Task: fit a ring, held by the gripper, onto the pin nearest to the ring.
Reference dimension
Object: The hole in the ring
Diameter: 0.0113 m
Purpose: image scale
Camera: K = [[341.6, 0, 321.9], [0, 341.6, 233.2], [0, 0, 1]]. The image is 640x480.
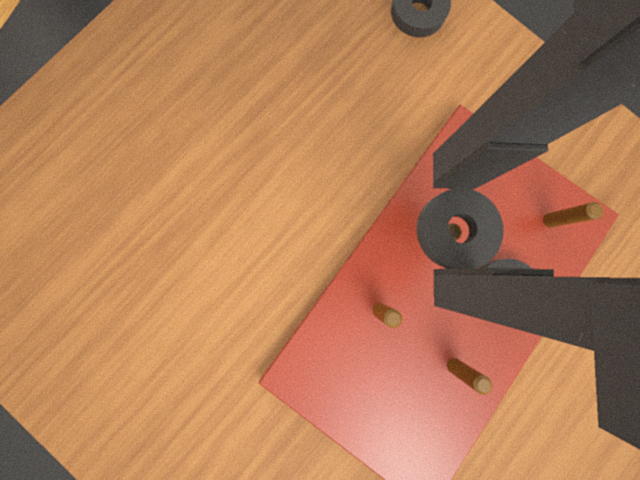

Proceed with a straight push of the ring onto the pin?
Yes. It's lined up and straight, so guide it straight on.
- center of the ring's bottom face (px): [454, 230]
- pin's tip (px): [454, 231]
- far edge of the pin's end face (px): [459, 229]
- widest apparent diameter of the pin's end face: 13 px
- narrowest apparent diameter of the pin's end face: 12 px
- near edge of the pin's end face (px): [448, 233]
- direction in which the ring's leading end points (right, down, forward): [-0.02, 0.11, 0.99]
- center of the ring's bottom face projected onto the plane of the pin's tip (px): [451, 231]
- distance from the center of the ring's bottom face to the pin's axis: 1 mm
